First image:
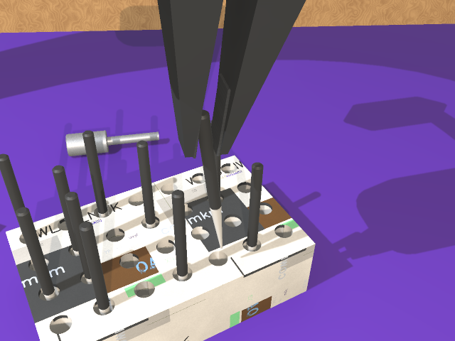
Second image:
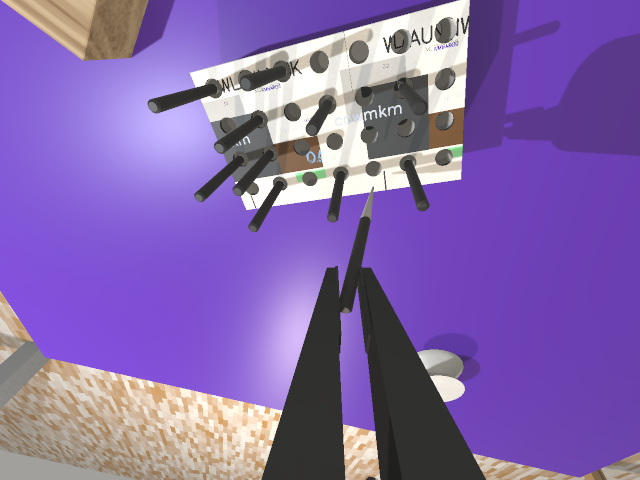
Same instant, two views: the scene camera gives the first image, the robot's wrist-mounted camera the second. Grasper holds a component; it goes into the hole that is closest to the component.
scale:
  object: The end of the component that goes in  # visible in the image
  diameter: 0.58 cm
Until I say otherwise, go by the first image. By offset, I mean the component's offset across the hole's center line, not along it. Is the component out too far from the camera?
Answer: No
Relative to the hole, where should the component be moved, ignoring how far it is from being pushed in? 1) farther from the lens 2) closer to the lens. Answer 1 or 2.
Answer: 1
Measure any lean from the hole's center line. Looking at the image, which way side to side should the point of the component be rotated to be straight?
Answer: Left
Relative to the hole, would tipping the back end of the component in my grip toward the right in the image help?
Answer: Yes
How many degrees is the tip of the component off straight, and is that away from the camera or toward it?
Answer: 8°, away from the camera
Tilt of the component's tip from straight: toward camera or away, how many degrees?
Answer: Away, 8°
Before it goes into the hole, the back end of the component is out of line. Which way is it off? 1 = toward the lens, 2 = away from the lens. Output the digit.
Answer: 1
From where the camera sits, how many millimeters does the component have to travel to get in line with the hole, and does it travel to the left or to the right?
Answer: 2 mm, to the left
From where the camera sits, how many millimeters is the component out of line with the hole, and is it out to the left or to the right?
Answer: 2 mm, to the right
